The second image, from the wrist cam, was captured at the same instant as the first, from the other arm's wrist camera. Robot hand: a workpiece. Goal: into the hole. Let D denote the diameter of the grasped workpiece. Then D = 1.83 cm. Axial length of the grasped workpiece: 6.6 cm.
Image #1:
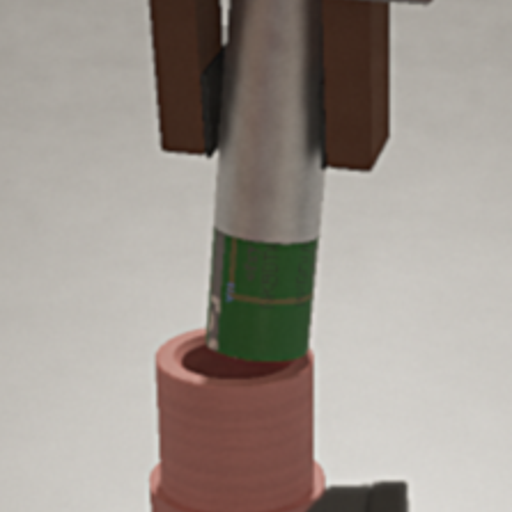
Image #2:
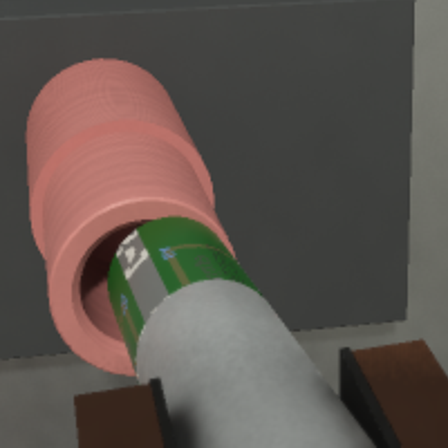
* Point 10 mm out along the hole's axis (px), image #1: (233, 301)
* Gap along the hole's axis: 1.3 mm
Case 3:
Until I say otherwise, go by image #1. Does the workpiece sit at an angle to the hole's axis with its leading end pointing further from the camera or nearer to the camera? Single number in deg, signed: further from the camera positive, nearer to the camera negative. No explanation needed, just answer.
-6
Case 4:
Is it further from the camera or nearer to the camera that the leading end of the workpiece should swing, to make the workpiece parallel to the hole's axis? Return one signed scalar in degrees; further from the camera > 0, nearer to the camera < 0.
6
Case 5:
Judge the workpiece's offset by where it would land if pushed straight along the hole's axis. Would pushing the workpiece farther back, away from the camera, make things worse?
Yes
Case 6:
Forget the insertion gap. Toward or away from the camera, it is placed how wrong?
Too far away from the camera
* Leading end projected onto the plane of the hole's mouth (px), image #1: (257, 352)
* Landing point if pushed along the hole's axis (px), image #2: (168, 274)
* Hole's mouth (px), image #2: (145, 289)
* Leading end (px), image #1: (257, 346)
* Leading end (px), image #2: (170, 279)
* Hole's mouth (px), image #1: (234, 354)
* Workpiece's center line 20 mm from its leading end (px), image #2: (208, 350)
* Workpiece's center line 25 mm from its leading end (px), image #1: (268, 207)
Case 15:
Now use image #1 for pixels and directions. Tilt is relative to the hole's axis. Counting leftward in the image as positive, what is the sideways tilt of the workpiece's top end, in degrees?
-5°
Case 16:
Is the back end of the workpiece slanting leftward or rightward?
It slants rightward.
